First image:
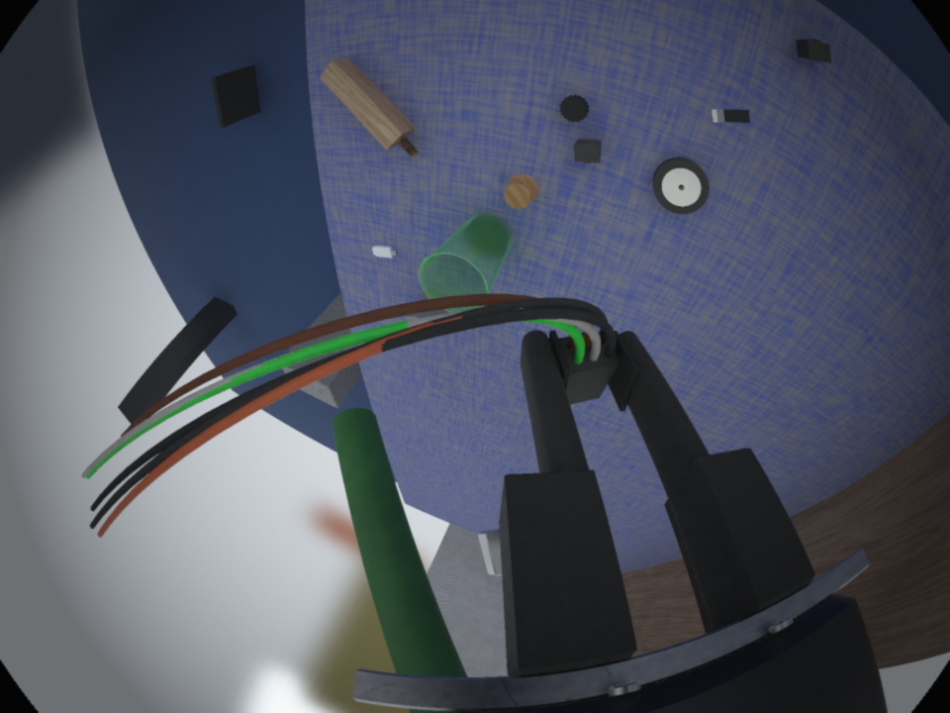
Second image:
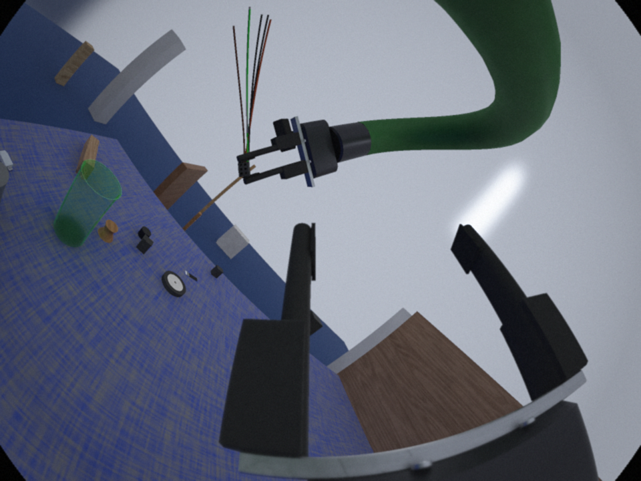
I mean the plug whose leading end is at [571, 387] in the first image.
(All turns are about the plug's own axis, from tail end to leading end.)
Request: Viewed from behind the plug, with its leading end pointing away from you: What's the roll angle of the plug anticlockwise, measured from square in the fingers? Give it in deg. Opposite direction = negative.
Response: 11
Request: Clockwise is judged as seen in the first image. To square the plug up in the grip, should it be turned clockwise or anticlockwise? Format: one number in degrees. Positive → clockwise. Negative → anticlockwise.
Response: 11
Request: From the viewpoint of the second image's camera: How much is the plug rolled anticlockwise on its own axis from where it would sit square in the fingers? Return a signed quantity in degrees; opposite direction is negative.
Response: -11
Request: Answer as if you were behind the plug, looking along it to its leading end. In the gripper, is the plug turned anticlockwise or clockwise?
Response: anticlockwise
